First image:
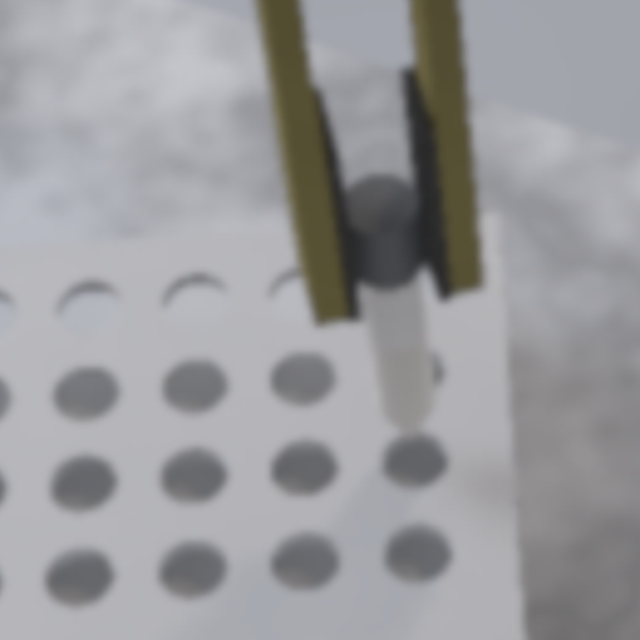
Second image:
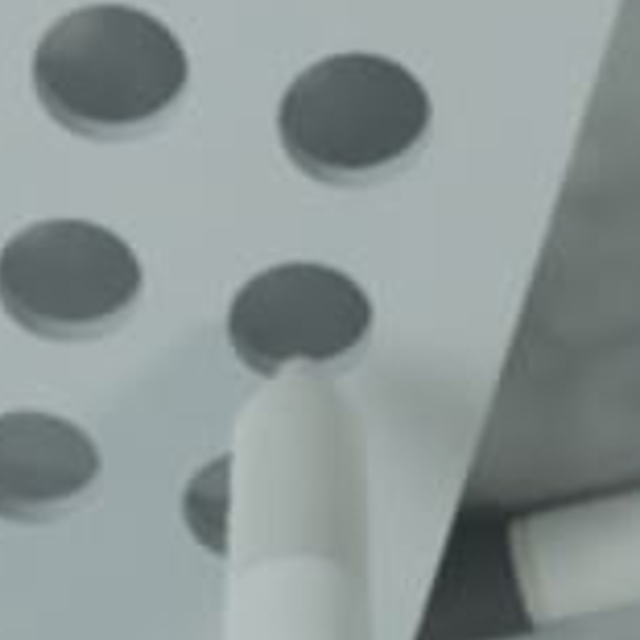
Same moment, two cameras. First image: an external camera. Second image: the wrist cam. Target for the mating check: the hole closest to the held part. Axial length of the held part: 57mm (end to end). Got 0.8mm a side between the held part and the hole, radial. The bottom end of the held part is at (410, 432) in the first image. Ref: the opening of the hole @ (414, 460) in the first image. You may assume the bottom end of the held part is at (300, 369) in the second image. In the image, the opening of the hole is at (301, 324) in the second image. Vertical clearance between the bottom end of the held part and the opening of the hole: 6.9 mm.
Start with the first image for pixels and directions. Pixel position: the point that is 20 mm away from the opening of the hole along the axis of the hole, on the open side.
(405, 386)

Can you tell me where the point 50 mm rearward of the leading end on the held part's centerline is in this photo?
(383, 233)

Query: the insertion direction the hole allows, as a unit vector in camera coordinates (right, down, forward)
[0.02, 0.59, 0.81]

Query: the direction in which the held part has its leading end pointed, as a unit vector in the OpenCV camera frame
[0.03, 0.59, 0.81]

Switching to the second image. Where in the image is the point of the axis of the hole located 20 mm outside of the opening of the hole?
(301, 484)

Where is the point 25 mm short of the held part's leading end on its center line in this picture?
(299, 586)

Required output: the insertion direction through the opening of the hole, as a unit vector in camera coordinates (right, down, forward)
[0.02, -0.60, 0.80]

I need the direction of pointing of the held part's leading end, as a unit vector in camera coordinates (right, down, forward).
[0.02, -0.60, 0.80]

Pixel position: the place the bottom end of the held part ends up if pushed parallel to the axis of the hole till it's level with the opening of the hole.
(300, 317)

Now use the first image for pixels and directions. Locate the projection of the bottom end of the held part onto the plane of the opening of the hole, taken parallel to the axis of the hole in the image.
(413, 457)

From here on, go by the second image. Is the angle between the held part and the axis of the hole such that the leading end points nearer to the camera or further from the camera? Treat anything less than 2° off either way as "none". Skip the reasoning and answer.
none

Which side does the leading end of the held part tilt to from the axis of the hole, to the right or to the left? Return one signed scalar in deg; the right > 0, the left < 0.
0
